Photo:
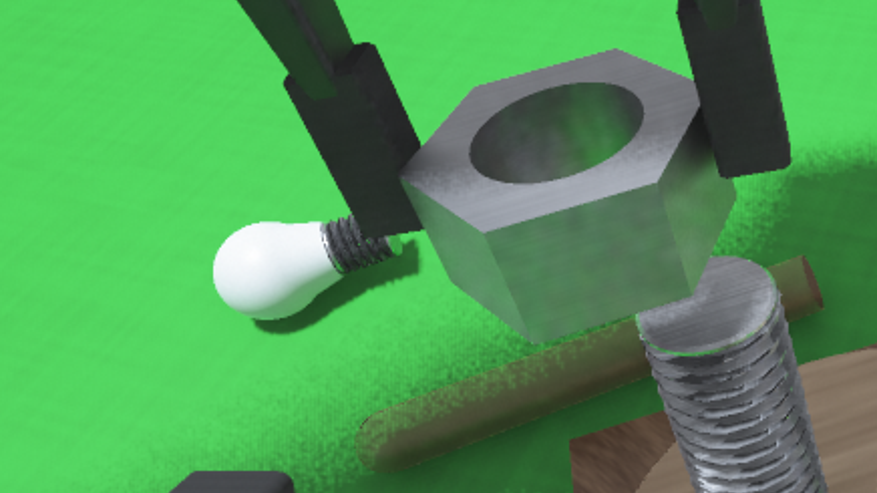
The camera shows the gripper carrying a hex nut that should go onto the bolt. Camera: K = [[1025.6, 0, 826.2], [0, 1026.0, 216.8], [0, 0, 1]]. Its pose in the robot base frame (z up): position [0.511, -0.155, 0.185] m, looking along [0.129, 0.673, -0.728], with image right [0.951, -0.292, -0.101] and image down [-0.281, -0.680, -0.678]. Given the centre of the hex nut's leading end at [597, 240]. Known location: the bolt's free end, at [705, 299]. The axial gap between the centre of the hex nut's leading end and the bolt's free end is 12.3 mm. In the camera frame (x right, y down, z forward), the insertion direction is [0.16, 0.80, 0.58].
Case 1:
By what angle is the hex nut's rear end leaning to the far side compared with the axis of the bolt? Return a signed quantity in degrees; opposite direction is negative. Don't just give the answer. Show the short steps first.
If it were straight, the hex nut would be seen about 56° from end-on
It's seen about 53° from end-on
Its rear end leans 56 - 53 = 3° to the near side, so its leading end points to the far side
So: -3

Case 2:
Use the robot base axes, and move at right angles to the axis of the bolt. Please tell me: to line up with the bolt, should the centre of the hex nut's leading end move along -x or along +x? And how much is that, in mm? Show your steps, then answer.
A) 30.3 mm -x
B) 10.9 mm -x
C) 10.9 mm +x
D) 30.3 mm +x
Move right ≈ 10.7 mm, along [1.00, 0.06, -0.01]
Move to the far side ≈ -2.9 mm, along [-0.06, 0.98, -0.19]
x: 10.7 × 1.0 + -2.9 × -0.06 = 10.9 mm
So: C

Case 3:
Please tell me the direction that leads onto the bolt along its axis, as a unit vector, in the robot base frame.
[0.00, -0.19, -0.98]

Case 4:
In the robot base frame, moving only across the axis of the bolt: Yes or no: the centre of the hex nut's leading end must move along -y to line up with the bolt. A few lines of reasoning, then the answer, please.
Move right ≈ 10.7 mm, along [1.00, 0.06, -0.01]
Move to the far side ≈ -2.9 mm, along [-0.06, 0.98, -0.19]
y: 10.7 × 0.06 + -2.9 × 0.98 = -2.2 mm
So: Yes

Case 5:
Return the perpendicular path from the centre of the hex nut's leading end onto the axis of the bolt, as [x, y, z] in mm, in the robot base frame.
[10.8, -2.3, 0.4]

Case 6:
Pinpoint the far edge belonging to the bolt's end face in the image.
[690, 261]

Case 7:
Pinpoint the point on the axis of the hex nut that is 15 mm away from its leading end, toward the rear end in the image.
[562, 143]

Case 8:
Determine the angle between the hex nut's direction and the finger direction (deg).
3 degrees

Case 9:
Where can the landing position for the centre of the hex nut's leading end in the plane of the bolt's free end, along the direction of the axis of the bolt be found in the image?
[624, 312]

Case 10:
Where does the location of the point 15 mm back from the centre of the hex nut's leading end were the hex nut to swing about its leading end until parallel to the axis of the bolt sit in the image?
[561, 140]

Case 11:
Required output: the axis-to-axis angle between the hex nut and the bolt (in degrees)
3 degrees
